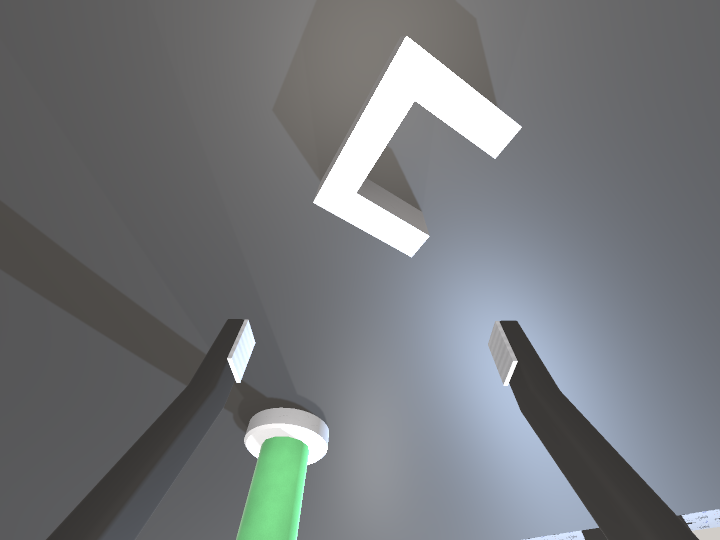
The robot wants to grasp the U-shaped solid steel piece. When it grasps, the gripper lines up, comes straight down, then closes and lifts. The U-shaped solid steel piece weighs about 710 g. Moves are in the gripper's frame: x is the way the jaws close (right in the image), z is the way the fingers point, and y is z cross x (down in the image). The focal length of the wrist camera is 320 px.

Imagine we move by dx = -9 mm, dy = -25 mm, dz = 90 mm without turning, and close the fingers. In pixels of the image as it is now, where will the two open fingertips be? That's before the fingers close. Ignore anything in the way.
(275, 184) and (436, 183)

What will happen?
It's held firmly, and lifts cleanly.

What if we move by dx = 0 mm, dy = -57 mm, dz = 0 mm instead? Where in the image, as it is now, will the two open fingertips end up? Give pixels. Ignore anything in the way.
(210, 190) and (535, 188)

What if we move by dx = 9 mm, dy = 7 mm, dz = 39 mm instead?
(296, 282) and (482, 283)

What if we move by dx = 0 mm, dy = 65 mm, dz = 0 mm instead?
(279, 420) and (462, 423)

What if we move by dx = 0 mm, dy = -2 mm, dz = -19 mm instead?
(233, 369) and (510, 372)

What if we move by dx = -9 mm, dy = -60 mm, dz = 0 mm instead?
(175, 182) and (503, 179)

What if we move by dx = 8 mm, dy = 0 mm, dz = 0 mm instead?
(273, 331) and (513, 332)

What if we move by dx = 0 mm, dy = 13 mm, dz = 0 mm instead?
(258, 353) and (484, 355)
